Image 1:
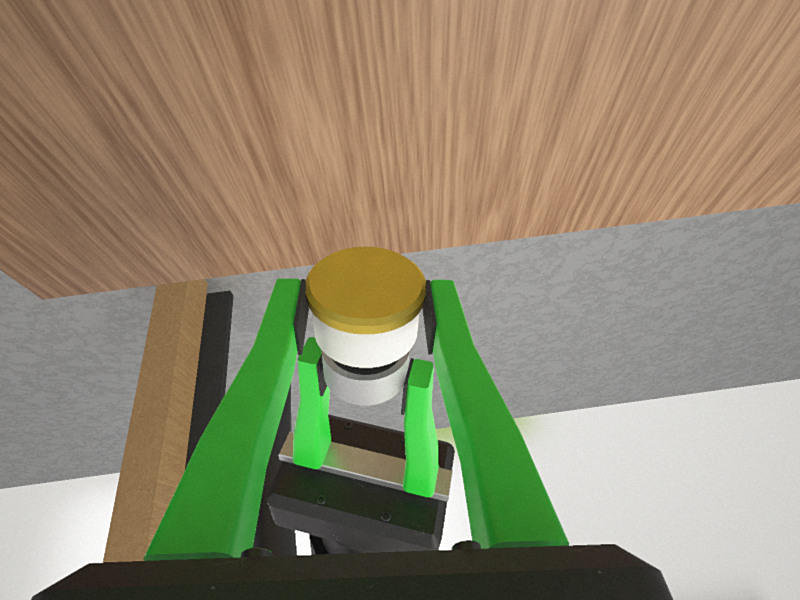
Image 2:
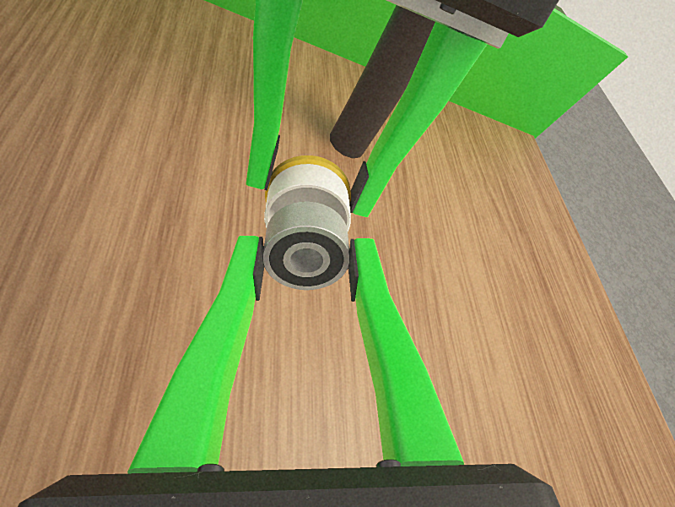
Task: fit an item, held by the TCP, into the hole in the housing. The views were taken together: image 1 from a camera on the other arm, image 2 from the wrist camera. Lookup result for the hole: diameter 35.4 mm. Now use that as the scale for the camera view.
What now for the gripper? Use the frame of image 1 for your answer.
It's lined up and straight, so push it straight in.
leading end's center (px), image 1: (366,345)
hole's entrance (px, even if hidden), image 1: (366,328)
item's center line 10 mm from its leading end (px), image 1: (365,361)
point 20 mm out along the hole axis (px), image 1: (366,362)
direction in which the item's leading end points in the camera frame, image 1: [0.05, -0.74, -0.67]
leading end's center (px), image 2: (307,235)
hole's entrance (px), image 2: (307,221)
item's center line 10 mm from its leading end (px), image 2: (306,251)
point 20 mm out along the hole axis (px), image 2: (307,251)
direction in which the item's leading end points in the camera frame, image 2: [-0.05, -0.67, 0.74]
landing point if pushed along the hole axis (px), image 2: (307,221)
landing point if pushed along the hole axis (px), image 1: (366,327)
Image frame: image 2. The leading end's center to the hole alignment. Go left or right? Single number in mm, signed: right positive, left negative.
0
